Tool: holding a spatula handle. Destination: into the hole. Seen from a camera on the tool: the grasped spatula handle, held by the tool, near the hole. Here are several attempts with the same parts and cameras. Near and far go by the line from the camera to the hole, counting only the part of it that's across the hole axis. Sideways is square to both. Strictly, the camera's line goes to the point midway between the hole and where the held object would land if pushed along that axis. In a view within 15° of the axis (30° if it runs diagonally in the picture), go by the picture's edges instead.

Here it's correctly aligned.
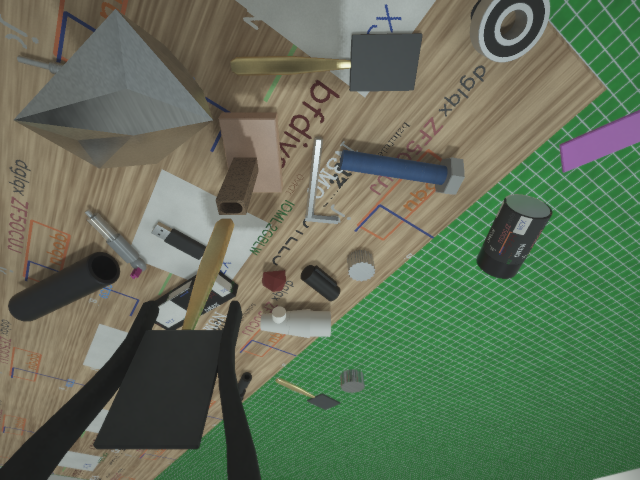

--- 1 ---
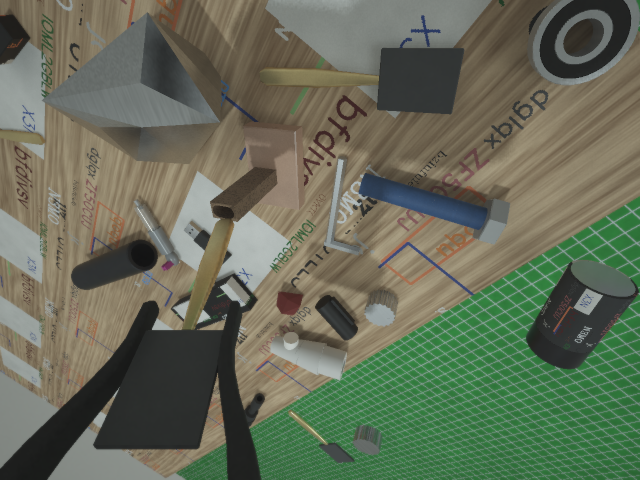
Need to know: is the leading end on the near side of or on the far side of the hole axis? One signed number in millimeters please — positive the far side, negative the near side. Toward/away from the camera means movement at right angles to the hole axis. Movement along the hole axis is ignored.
-1.5
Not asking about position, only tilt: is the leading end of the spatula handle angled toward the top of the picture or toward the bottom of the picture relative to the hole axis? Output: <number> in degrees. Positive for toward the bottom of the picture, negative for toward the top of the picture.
-17
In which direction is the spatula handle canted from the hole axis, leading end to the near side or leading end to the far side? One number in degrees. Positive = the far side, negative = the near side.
10
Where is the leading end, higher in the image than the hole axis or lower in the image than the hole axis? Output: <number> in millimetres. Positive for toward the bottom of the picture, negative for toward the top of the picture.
4.3
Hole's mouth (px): [223, 212]
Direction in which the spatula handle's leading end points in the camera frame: [0.00, -0.65, 0.76]

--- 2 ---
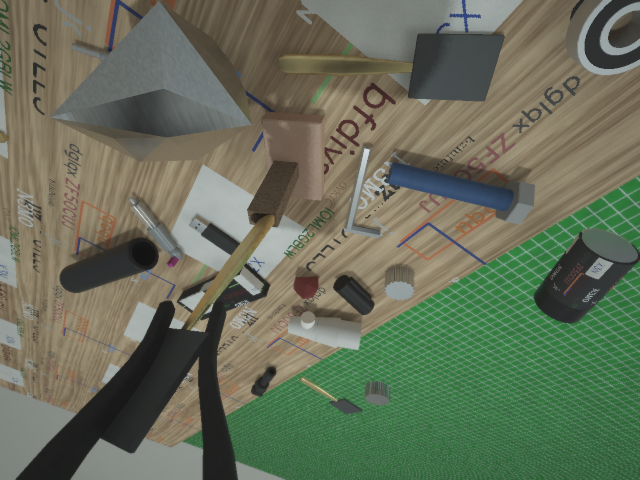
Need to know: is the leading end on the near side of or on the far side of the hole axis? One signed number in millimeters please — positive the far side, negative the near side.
-4.4
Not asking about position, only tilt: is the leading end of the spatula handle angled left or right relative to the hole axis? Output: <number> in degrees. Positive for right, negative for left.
9
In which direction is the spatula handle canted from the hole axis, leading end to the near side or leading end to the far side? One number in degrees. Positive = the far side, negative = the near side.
-7
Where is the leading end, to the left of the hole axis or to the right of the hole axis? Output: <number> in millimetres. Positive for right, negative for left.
3.0
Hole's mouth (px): [262, 219]
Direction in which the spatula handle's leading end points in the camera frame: [0.36, -0.67, 0.65]

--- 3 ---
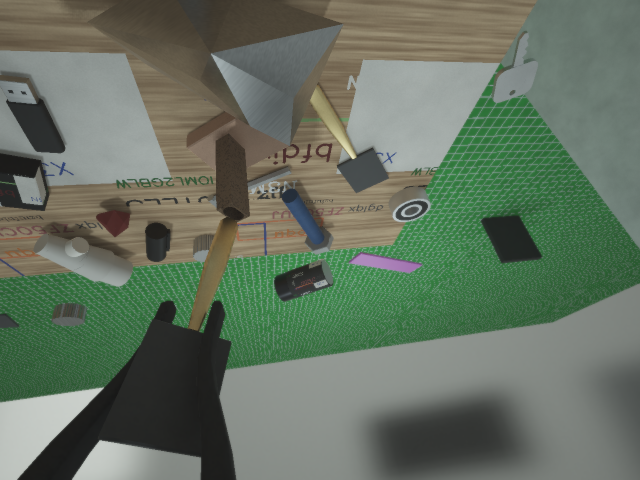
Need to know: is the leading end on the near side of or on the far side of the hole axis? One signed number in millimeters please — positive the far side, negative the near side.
1.2
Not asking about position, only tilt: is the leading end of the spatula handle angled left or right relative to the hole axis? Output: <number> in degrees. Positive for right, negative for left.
12
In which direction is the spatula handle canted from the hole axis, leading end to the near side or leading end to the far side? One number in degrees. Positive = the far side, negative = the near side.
17
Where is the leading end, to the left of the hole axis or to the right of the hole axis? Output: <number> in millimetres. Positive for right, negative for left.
-1.7
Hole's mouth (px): [233, 213]
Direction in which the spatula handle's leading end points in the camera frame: [0.00, -0.65, 0.76]

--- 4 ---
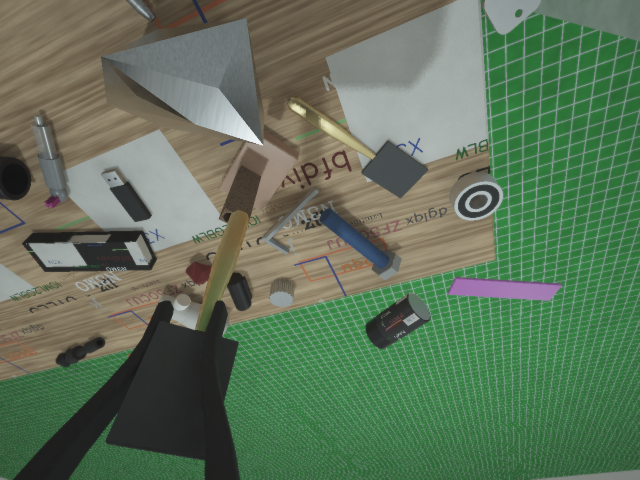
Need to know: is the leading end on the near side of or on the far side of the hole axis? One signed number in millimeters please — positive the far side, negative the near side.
-19.5
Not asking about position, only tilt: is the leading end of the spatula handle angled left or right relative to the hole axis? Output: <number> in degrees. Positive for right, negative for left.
1
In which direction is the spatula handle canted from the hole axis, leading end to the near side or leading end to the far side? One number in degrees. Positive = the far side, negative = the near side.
-5
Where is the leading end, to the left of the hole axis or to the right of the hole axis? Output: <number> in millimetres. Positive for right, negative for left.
3.0
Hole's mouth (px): [233, 220]
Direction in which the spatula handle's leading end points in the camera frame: [0.06, -0.71, 0.70]

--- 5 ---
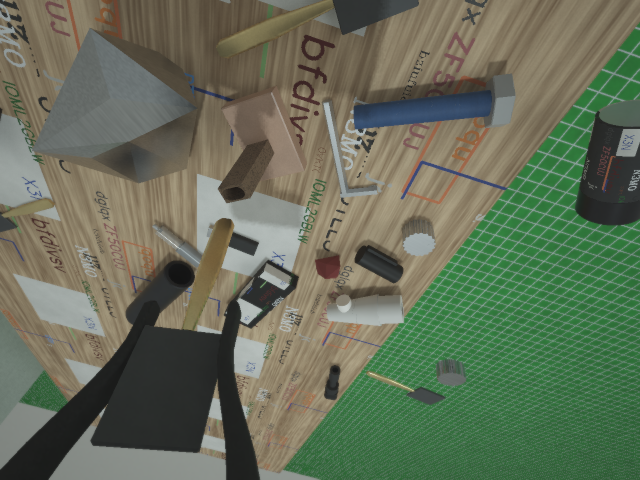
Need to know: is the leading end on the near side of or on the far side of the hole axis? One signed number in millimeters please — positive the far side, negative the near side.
8.0
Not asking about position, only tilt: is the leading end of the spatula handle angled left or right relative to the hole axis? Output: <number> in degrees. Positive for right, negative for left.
-6
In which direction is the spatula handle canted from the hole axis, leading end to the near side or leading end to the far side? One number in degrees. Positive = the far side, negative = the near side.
7
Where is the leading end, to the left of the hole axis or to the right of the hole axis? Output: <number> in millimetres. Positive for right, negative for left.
3.8
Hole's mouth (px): [233, 193]
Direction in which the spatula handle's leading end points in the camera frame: [0.00, -0.65, 0.76]

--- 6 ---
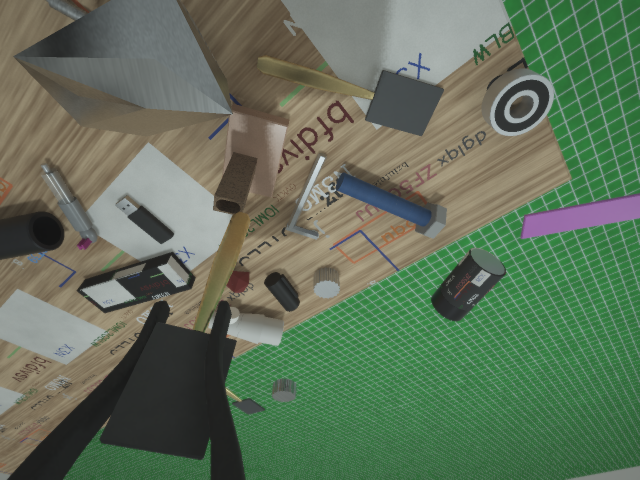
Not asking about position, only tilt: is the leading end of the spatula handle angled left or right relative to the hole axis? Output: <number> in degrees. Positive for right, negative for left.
3
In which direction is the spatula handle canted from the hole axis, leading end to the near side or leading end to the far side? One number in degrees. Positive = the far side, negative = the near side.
-6
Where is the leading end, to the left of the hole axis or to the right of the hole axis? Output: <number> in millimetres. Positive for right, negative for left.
8.6
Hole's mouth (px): [228, 206]
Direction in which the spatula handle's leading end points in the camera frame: [0.08, -0.70, 0.71]
